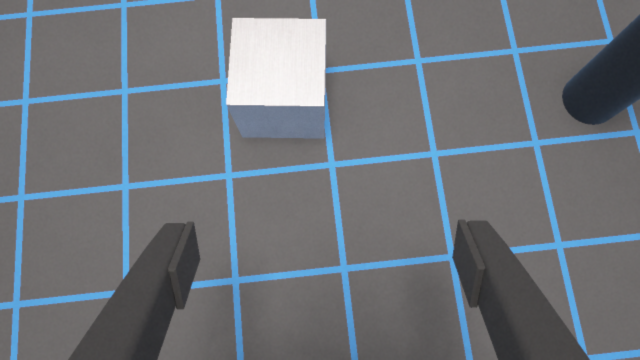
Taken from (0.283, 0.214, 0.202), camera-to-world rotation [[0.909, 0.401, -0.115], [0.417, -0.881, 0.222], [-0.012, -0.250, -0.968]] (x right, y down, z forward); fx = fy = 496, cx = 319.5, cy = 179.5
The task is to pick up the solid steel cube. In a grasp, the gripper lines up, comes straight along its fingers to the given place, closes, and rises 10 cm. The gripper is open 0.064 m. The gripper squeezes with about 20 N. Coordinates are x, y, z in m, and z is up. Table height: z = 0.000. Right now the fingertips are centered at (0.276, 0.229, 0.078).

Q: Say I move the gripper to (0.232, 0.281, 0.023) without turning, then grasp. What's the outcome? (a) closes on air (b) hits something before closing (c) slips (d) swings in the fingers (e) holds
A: e
